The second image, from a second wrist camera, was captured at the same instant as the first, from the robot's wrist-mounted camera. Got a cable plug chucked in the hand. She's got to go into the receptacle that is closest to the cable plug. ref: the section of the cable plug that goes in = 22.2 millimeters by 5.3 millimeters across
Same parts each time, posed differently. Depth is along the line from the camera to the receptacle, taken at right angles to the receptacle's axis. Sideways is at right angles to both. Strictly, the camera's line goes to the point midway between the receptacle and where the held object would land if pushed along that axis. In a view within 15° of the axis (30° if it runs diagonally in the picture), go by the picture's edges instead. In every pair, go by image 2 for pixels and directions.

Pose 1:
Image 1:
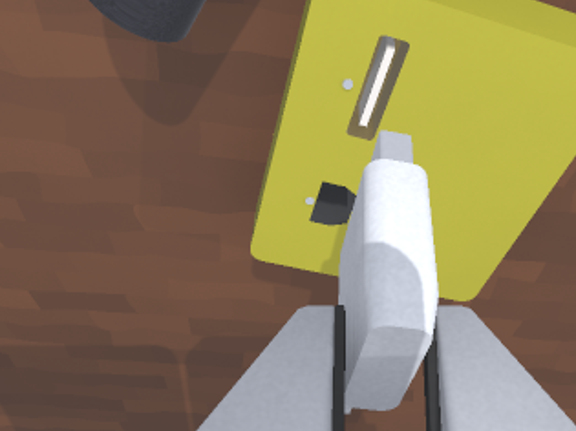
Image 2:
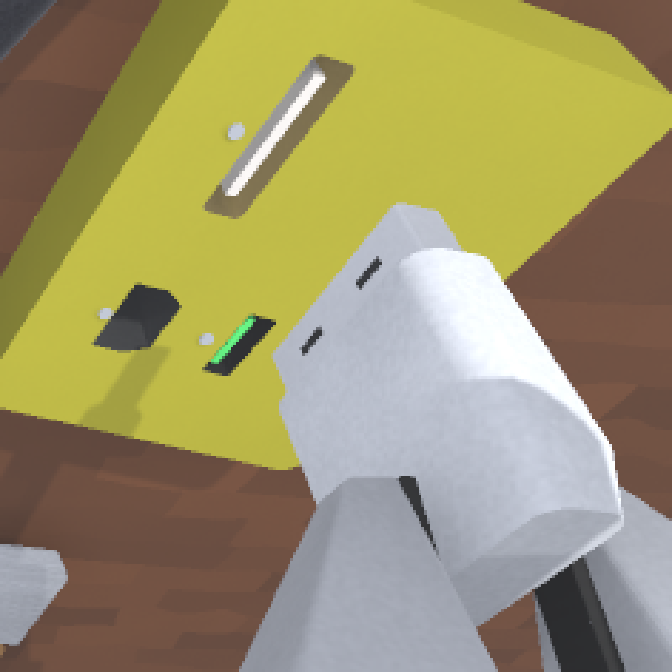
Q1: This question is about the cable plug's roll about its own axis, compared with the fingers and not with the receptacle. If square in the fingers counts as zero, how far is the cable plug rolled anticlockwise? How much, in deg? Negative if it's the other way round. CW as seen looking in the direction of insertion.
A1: -12
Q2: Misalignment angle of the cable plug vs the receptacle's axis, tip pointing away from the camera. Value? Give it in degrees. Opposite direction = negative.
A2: 0

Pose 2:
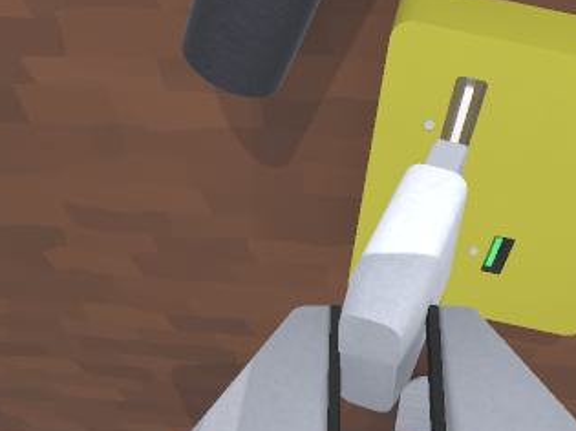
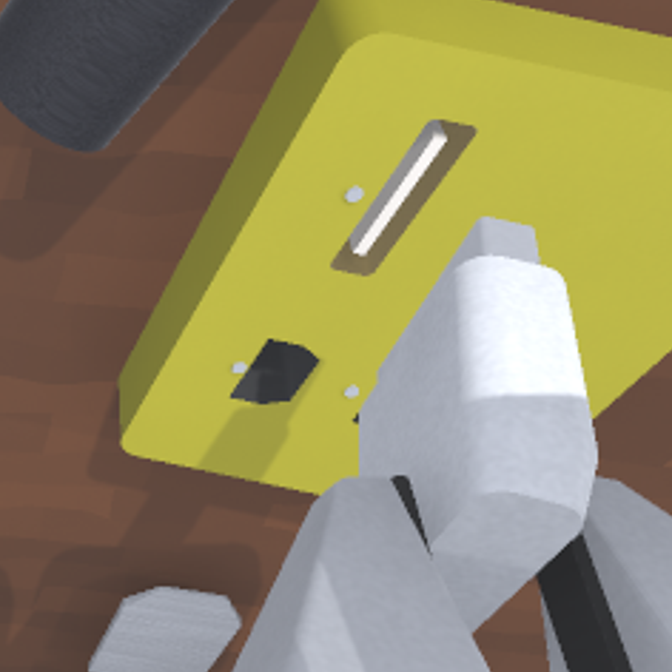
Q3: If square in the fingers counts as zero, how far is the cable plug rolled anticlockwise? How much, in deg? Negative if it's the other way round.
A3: -2
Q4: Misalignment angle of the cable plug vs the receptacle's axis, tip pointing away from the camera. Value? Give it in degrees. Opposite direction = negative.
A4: 7

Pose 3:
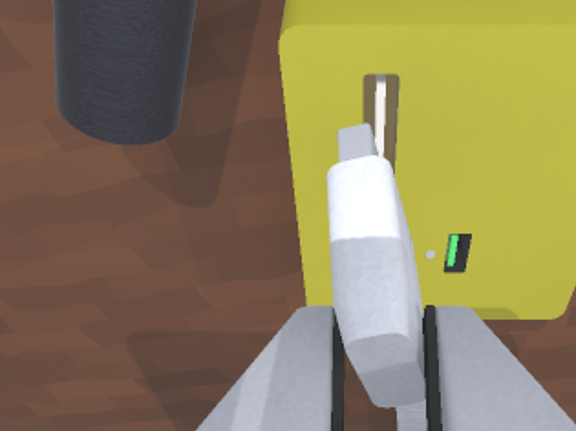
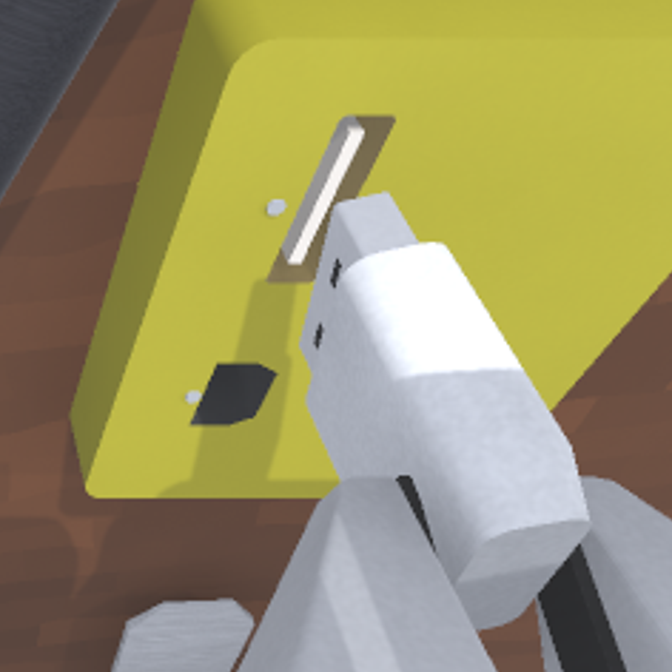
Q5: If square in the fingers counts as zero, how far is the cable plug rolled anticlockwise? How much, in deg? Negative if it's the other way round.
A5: 14
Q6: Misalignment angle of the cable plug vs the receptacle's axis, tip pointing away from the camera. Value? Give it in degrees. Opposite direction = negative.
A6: -6

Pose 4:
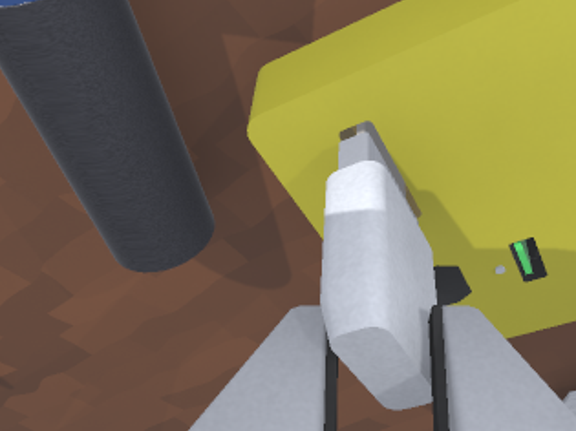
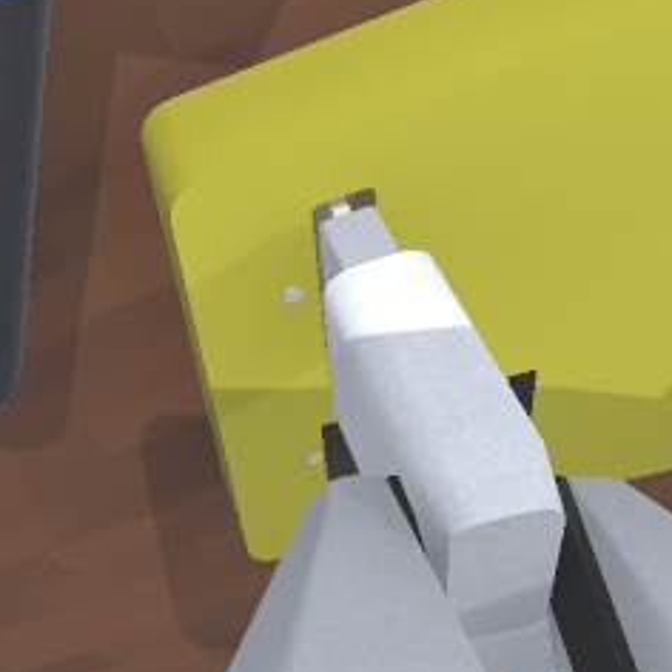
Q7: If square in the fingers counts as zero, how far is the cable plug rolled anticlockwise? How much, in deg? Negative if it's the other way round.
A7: 26
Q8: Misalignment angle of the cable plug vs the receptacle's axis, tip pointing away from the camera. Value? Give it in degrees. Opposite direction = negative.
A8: 0

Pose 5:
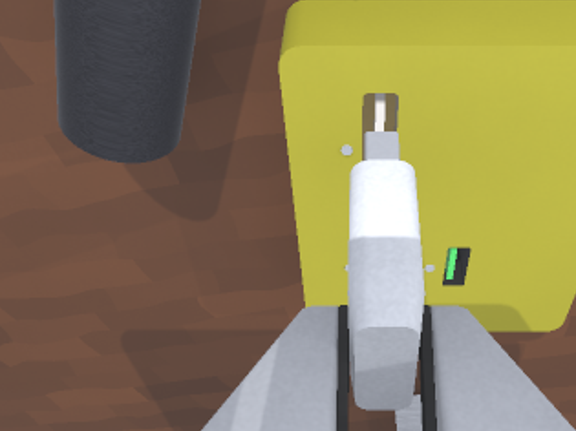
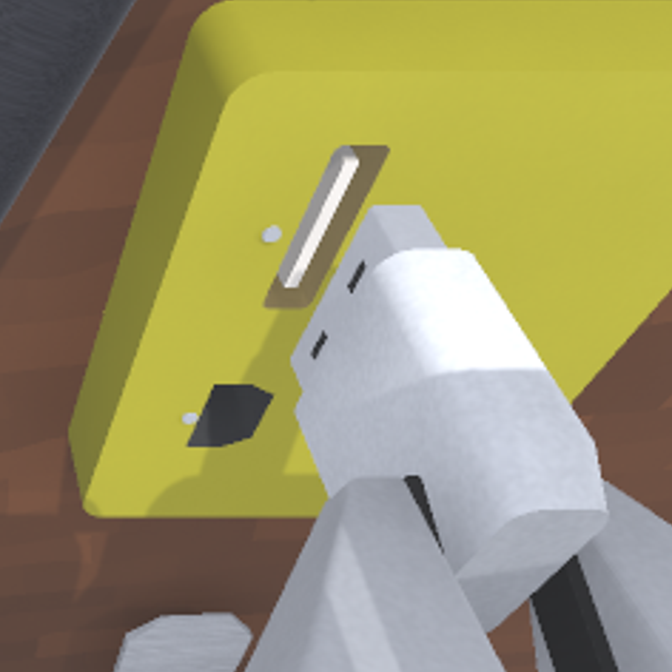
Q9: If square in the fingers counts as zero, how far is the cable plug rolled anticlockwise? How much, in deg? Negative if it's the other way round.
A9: 0
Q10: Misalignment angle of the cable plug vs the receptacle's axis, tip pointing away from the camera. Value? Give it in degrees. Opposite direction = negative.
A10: 0

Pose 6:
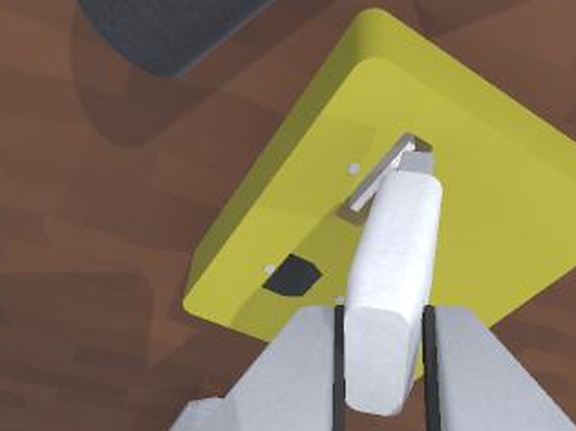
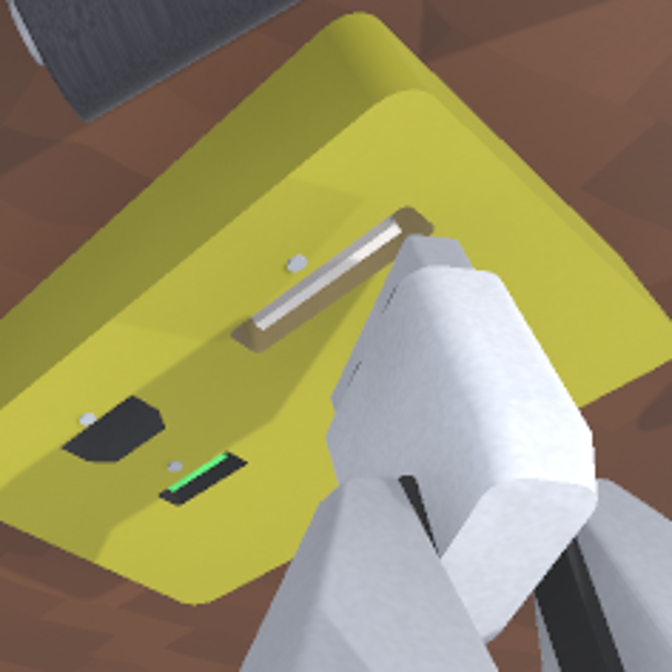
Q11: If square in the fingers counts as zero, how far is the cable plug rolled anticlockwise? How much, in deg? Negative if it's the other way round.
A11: -1
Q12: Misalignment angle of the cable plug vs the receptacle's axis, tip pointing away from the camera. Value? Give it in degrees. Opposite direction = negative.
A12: 14
